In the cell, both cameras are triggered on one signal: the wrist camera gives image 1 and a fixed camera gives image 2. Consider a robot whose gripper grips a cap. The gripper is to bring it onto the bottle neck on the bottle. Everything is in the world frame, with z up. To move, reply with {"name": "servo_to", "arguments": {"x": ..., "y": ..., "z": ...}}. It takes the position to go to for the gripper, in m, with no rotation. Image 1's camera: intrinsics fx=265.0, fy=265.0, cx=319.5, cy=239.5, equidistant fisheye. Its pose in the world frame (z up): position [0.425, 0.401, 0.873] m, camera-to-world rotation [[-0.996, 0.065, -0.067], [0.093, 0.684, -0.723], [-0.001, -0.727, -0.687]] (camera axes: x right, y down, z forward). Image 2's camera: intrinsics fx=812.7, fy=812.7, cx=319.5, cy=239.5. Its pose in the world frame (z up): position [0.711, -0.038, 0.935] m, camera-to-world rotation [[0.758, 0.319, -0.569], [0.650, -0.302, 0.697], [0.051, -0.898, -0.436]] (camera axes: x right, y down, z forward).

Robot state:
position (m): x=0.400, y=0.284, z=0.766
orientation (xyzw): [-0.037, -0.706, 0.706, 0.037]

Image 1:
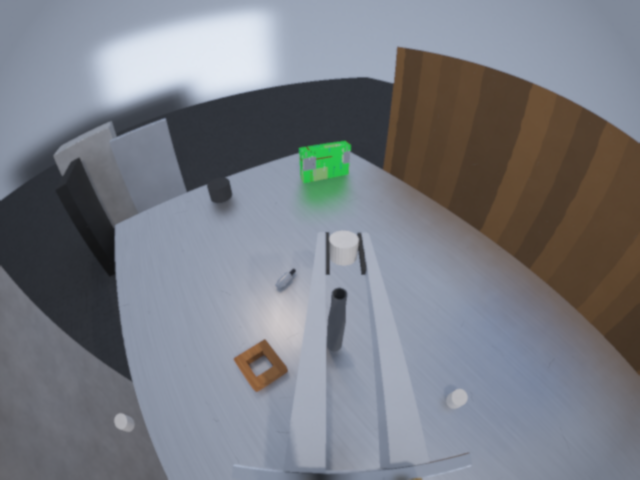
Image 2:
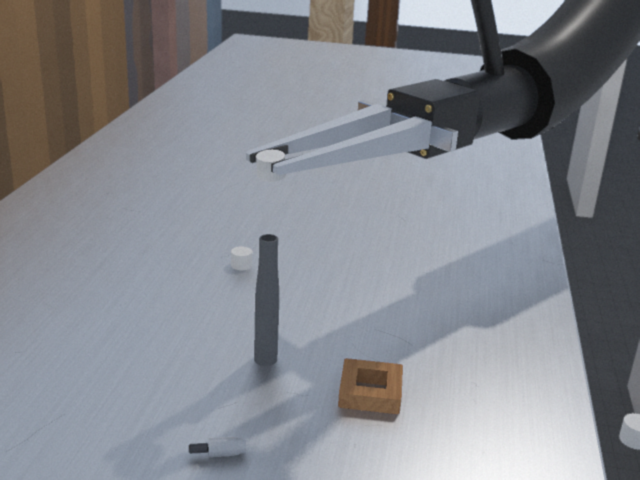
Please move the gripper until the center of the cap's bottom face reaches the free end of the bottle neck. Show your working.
Now at x=0.400, y=0.284, z=0.766
Move by x=0.000, y=-0.001, z=-0.041
x: 0.400 + 0.000 = 0.400
y: 0.284 - 0.001 = 0.283
z: 0.766 - 0.041 = 0.725
Answer: {"name": "servo_to", "arguments": {"x": 0.400, "y": 0.283, "z": 0.725}}
